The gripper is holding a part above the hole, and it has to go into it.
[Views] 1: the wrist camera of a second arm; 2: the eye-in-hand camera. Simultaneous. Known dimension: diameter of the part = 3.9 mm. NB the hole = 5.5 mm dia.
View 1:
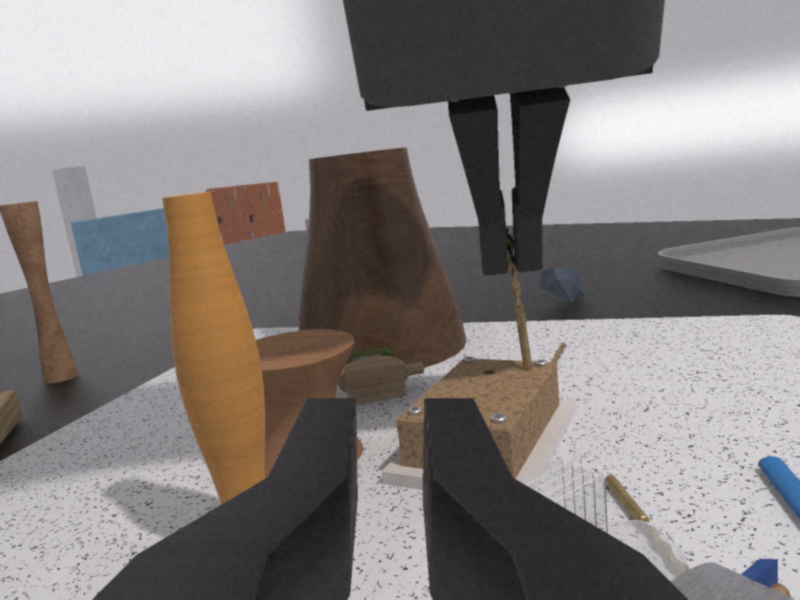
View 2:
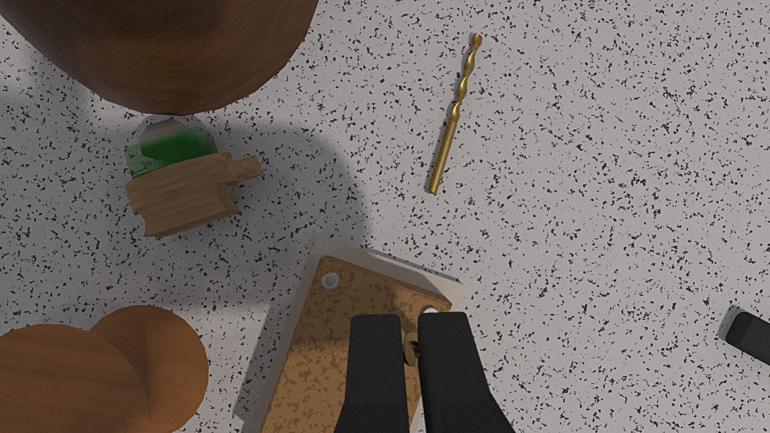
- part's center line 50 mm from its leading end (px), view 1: x=510, y=252
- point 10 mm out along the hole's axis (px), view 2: x=357, y=339
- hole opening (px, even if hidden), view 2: x=359, y=331
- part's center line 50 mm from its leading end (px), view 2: x=410, y=350
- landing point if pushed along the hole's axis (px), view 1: x=528, y=369
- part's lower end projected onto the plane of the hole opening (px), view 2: x=412, y=330
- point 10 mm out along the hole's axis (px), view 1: x=487, y=350
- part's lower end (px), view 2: x=412, y=331
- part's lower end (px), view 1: x=528, y=368
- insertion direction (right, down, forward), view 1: [0.12, 0.97, 0.22]
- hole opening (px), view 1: x=489, y=372
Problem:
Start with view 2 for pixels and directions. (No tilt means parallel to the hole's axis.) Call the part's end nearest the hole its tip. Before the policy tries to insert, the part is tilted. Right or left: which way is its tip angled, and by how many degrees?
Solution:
Right, 3.9 degrees
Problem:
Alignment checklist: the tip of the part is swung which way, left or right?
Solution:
right
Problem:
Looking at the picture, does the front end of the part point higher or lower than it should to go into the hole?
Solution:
lower
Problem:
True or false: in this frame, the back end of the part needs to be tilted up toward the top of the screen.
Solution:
False
